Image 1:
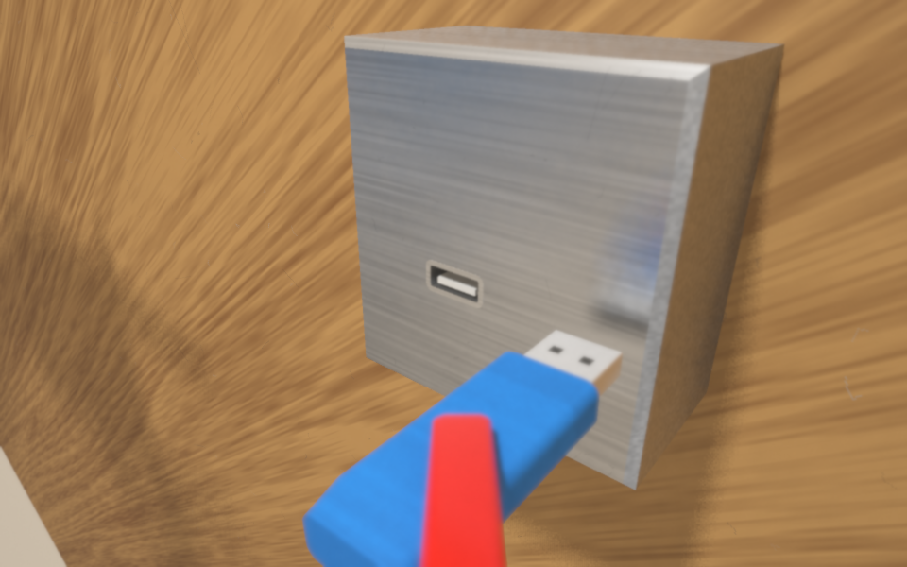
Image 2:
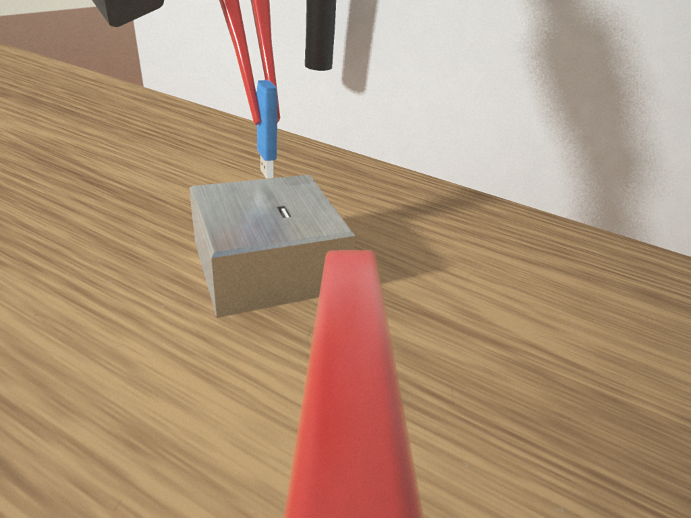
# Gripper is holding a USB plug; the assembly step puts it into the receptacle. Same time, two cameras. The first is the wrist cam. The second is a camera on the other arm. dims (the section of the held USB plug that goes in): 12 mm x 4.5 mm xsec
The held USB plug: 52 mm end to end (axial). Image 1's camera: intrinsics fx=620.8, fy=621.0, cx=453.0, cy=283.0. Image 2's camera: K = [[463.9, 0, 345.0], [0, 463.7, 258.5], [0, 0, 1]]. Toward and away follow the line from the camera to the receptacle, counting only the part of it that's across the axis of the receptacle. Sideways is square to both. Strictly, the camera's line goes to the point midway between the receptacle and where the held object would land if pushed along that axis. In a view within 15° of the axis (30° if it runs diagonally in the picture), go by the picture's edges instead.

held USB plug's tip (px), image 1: (587, 352)
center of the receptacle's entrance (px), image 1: (453, 283)
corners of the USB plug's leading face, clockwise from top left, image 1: (555, 329), (623, 352), (620, 376), (554, 352)
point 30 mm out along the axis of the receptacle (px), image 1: (341, 345)
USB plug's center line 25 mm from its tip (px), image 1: (499, 430)
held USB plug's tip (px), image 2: (266, 173)
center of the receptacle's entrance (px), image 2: (283, 211)
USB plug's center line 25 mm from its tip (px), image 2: (266, 133)
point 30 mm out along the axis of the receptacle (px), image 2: (285, 161)
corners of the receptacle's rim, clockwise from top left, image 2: (276, 206), (284, 205), (291, 217), (283, 218)
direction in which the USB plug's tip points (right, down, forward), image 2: [-0.10, 0.80, 0.59]
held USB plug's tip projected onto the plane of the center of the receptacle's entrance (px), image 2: (266, 184)
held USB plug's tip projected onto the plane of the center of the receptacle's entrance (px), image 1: (606, 335)
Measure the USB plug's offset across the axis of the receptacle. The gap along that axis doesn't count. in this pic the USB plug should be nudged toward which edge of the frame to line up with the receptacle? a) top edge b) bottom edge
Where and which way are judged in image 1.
a
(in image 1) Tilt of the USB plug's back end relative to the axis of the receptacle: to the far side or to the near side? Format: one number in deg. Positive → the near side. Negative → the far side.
0
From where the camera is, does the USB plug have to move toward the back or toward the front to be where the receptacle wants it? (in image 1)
back
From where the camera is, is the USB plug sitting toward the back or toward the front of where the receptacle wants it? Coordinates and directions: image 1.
front
